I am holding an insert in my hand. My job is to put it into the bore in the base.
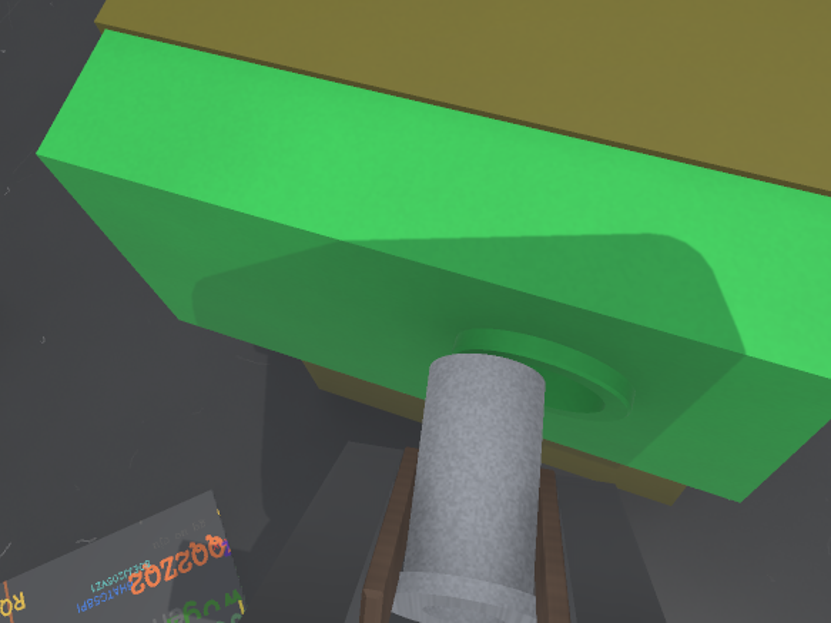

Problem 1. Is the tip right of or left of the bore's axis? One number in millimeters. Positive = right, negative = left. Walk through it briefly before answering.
Tip at x=486, y=377, bore at x=538, y=386
Gap along the axis ≈ 1.6 mm
Pushed straight in, it lands at x=490, y=364
Its miss has a component of 51.8 px left
Scale that way ≈ 8.29 px/mm
Offset = 51.8 / 8.29 = 6.2 mm
Answer: -6.2
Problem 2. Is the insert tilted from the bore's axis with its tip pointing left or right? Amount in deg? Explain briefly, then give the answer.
Tip at x=486, y=377
20 mm back along its center line: x=470, y=550
If it were straight, that would be at x=439, y=545
The difference has a component of 31.3 px right
At about 9.15 px/mm, that's 31.3 / 9.15 = 3.4 mm
Its back end leans asin(3.4 / 20) = 10° that way, so its tip points left
Answer: 10° left
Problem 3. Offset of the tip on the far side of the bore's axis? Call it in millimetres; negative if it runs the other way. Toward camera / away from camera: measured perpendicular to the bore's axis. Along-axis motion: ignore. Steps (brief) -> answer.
Tip at x=486, y=377, bore at x=538, y=386
Gap along the axis ≈ 1.6 mm
Pushed straight in, it lands at x=490, y=364
Its miss has a component of 5.7 px toward the camera
Scale that way ≈ 2.14 px/mm
Offset = 5.7 / 2.14 = 2.7 mm
Answer: -2.7
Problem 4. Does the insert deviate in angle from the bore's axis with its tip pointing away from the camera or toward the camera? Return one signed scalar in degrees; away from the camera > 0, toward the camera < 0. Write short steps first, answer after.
If it were straight, the insert would be seen about 76° from end-on
It's seen about 69° from end-on
Its back end leans 76 - 69 = 7° toward the camera, so its tip points away from the camera
Answer: 7
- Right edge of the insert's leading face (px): x=544, y=386
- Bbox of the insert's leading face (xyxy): [430, 353, 545, 399]
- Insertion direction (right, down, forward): [0.34, -0.82, 0.46]
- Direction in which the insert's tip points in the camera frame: [0.18, -0.79, 0.59]
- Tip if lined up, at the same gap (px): x=534, y=399
